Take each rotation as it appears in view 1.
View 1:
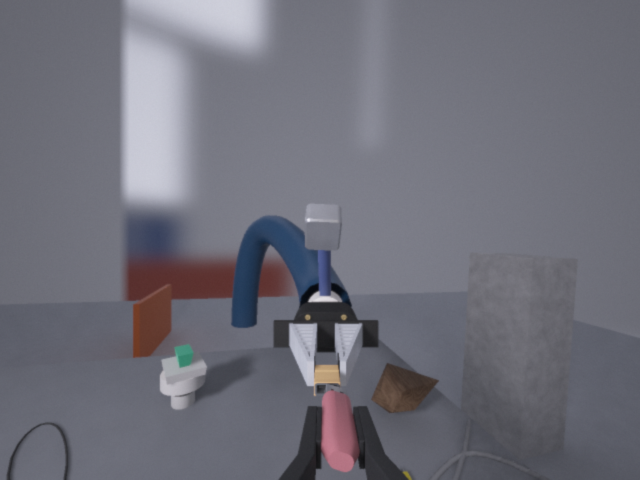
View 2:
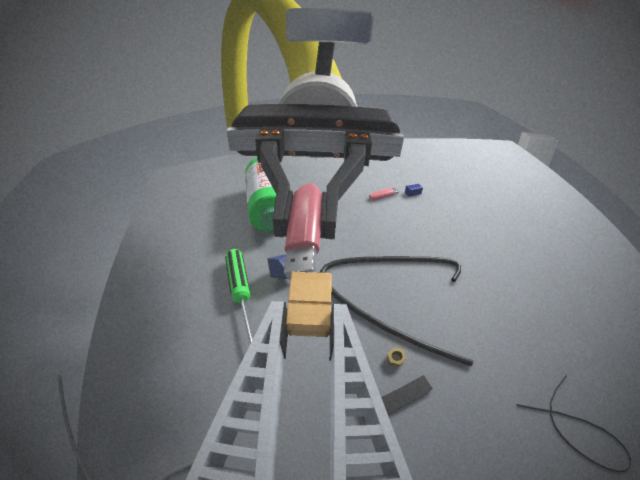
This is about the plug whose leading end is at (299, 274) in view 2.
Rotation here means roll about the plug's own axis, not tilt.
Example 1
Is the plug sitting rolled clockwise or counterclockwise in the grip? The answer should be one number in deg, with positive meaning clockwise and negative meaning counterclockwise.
+16.7
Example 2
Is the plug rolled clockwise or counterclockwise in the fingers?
Clockwise
